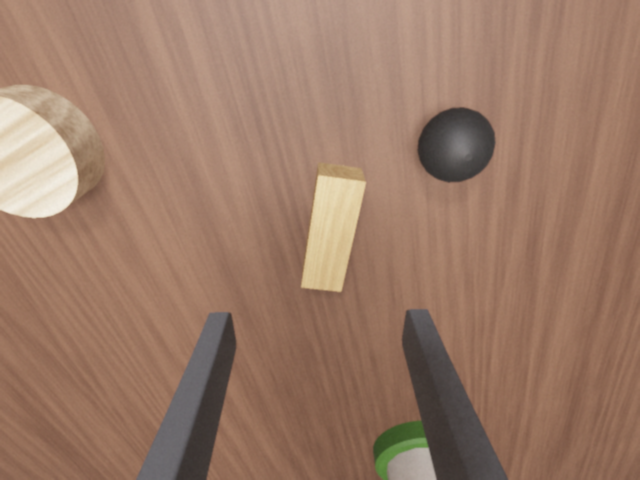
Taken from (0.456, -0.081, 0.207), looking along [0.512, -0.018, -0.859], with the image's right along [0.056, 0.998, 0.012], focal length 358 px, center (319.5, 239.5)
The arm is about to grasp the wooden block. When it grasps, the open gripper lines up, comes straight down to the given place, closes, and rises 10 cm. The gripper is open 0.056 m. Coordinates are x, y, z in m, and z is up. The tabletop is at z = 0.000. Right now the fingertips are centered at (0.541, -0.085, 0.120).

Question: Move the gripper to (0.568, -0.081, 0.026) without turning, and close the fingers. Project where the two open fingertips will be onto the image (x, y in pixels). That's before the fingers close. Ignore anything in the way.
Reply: (280, 246) and (374, 244)

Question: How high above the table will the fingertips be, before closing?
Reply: 0.026 m

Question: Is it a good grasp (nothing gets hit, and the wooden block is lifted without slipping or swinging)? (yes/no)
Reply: no
